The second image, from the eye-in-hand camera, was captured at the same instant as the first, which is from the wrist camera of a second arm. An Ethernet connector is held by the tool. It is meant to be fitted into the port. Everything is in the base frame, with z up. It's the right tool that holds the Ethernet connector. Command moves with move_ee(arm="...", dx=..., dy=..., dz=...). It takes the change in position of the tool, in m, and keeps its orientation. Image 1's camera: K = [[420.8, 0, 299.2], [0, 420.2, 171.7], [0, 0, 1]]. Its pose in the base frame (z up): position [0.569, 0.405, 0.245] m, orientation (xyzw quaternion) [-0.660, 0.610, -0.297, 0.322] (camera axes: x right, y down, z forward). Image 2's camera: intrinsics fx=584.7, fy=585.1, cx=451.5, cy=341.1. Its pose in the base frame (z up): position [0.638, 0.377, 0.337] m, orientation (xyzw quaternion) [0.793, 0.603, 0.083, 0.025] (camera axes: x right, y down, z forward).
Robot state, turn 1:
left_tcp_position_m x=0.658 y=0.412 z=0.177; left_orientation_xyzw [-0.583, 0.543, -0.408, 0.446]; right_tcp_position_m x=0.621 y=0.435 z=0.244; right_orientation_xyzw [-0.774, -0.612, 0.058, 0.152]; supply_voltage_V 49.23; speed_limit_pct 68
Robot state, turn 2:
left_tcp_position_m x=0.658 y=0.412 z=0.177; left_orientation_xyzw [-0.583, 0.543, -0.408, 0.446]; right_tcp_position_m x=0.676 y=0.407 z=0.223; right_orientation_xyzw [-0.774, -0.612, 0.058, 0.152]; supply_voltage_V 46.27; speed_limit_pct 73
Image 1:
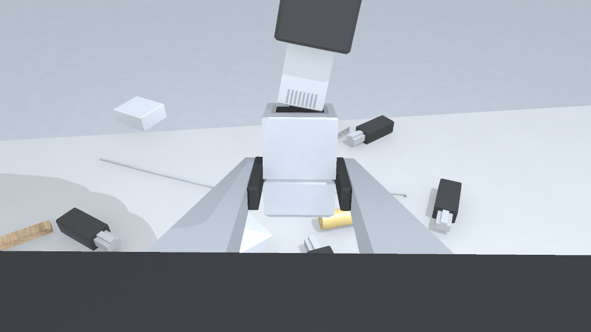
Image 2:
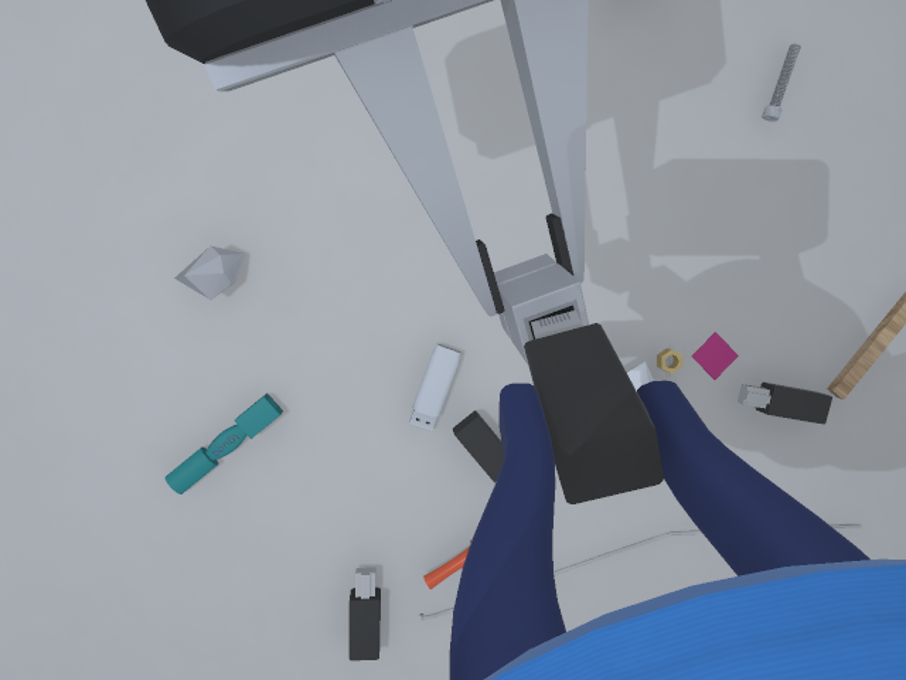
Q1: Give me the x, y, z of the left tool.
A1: x=0.658 y=0.412 z=0.177

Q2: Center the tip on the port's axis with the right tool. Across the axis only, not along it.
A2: move_ee(arm="right", dx=0.000, dy=0.000, dz=0.000)
